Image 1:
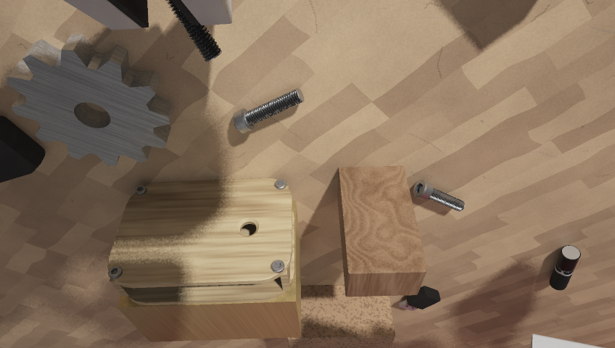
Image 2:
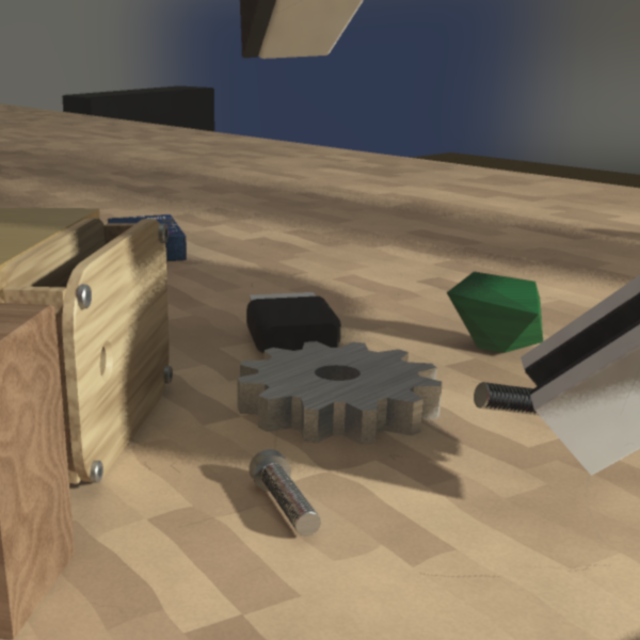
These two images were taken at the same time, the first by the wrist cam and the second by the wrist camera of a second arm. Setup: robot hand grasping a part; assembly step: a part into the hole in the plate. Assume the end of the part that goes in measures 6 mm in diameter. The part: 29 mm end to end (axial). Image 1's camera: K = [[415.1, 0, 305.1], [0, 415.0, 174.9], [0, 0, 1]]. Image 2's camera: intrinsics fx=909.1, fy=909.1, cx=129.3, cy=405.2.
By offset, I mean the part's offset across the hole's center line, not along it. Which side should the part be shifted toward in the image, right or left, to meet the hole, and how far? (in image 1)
Left, 3.5 mm
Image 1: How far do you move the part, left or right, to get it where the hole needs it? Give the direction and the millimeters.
3.5 mm left
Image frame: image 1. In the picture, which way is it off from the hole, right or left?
right
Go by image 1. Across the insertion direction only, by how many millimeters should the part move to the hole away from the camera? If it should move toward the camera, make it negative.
-0.8 mm
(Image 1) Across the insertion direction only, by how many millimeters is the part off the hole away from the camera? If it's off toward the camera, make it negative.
+0.8 mm
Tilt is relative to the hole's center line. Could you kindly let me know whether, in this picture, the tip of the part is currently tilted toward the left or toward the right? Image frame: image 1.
The tip is tilted toward the right.
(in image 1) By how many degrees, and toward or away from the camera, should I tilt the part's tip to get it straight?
20.5 degrees, away from the camera.
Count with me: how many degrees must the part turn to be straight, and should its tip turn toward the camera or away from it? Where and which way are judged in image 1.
20.5 degrees, away from the camera.
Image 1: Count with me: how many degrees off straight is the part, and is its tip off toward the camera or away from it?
20.5 degrees, toward the camera.
